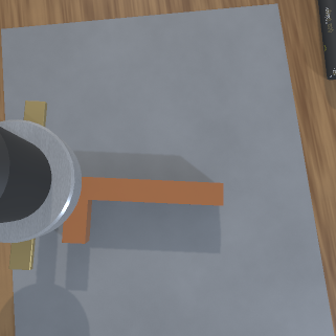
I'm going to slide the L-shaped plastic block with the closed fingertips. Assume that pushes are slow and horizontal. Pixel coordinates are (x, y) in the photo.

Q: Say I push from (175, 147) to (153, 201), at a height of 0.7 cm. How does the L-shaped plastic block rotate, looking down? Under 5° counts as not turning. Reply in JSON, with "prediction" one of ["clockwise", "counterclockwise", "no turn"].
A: {"prediction": "clockwise"}
